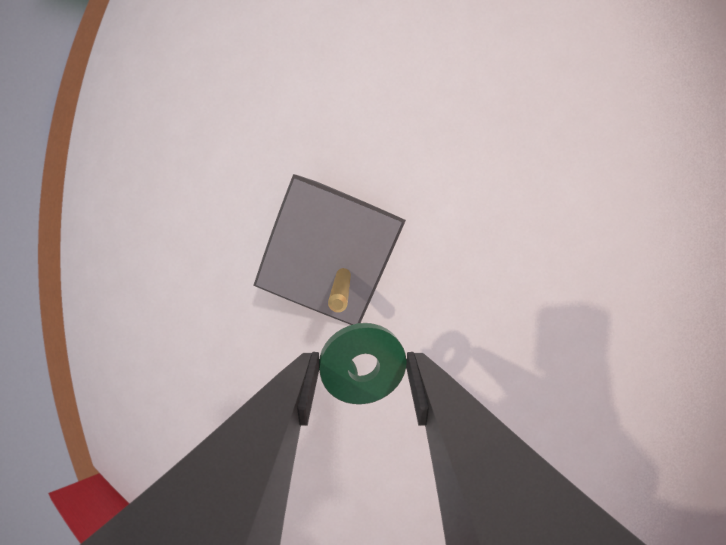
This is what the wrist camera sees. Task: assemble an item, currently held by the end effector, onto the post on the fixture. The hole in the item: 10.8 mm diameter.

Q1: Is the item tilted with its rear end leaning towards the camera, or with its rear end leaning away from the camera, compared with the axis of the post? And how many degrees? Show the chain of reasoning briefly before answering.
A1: Leading end at (361, 362)
10 mm back along its center line: (367, 376)
If it were straight, that would be at (361, 377)
The difference has a component of 0.7 px towards the camera
At about 2.66 px/mm, that's 0.7 / 2.66 = 0.3 mm
Its rear end leans asin(0.3 / 10) = 2° that way, so its leading end points away from the camera
Answer: towards, 2 degrees
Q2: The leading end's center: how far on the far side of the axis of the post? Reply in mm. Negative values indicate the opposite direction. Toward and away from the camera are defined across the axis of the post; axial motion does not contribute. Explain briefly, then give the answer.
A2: Leading end at (361, 362), post at (337, 304)
Gap along the axis ≈ 56.0 mm
Pushed straight on, it lands at (361, 307)
Its miss has a component of 0.8 px away from the camera
Scale that way ≈ 1.91 px/mm
Offset = 0.8 / 1.91 = 0.4 mm
Answer: +0.4
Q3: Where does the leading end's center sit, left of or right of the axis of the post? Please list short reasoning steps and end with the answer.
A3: Leading end at (361, 362), post at (337, 304)
Gap along the axis ≈ 56.0 mm
Pushed straight on, it lands at (361, 307)
Its miss has a component of 24.4 px right
Scale that way ≈ 2.02 px/mm
Offset = 24.4 / 2.02 = 12.1 mm
Answer: right
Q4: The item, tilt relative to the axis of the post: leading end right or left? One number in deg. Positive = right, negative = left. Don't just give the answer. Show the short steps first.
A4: Leading end at (361, 362)
10 mm back along its center line: (367, 376)
If it were straight, that would be at (361, 377)
The difference has a component of 5.6 px right
At about 3.14 px/mm, that's 5.6 / 3.14 = 1.8 mm
Its rear end leans asin(1.8 / 10) = 10° that way, so its leading end points left
Answer: -10
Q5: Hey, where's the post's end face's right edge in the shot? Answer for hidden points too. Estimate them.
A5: (343, 305)
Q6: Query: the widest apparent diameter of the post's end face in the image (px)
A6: 12 px
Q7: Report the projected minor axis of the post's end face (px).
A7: 11 px
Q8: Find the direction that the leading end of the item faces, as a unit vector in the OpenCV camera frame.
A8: [-0.18, -0.23, 0.96]
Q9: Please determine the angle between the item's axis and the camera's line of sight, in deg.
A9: 30 degrees
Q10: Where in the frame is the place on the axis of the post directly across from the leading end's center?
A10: (326, 357)
